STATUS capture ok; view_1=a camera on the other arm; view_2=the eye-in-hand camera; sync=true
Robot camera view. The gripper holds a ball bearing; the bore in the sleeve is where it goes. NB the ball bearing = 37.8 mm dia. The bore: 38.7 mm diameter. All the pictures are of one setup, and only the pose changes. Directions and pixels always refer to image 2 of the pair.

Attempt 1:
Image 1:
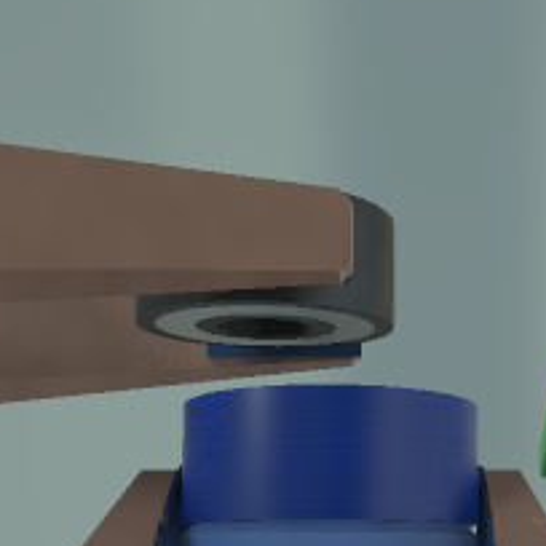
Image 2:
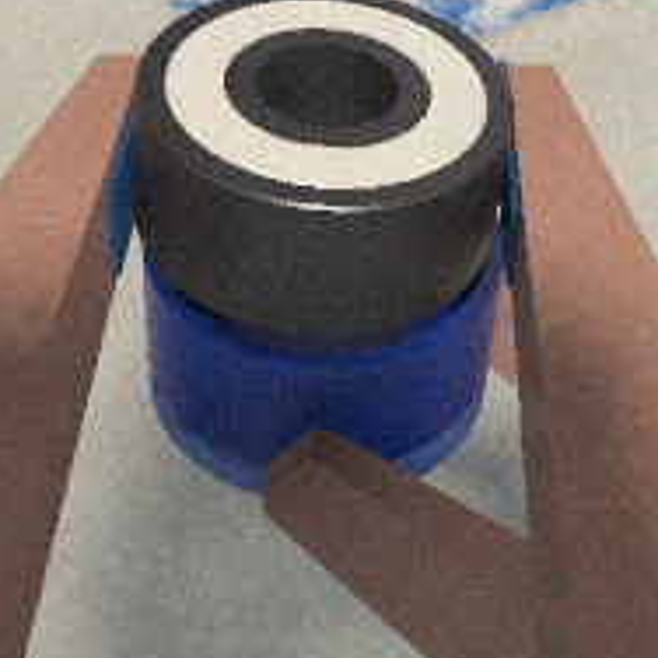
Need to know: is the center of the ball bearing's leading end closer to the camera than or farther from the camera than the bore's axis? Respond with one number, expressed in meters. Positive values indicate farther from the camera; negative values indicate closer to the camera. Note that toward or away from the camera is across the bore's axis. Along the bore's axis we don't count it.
-0.0098

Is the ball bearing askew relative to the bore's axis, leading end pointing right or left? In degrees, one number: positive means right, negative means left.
-3

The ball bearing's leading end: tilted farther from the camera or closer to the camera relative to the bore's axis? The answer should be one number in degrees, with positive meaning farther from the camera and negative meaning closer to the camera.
0
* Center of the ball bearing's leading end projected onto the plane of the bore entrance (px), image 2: (311, 290)

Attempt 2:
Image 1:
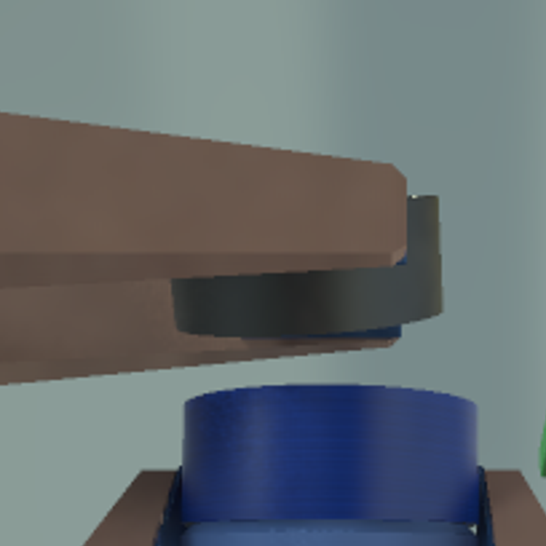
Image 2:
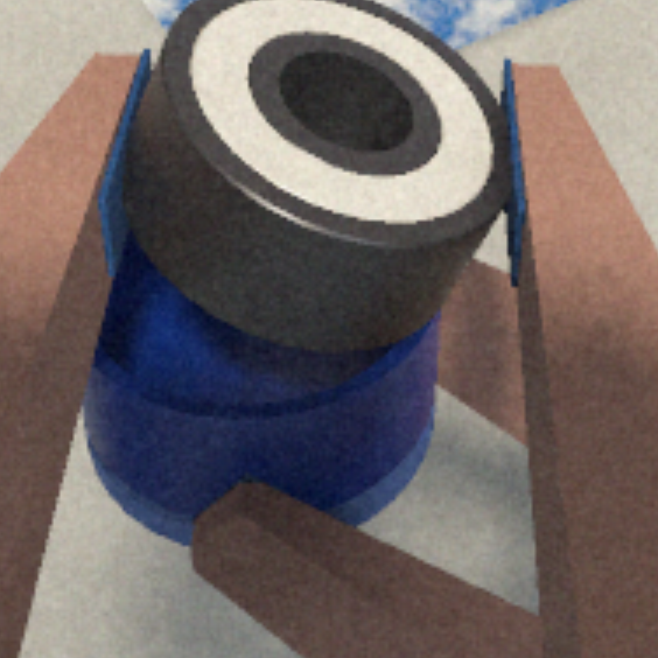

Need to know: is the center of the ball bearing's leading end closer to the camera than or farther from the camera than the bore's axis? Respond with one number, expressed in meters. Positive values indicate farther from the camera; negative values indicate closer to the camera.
-0.0034

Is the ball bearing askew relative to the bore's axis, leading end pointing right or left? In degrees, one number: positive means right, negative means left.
-20

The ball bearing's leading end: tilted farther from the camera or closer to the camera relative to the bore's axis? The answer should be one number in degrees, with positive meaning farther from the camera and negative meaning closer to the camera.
6
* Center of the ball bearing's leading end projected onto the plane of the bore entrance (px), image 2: (297, 291)
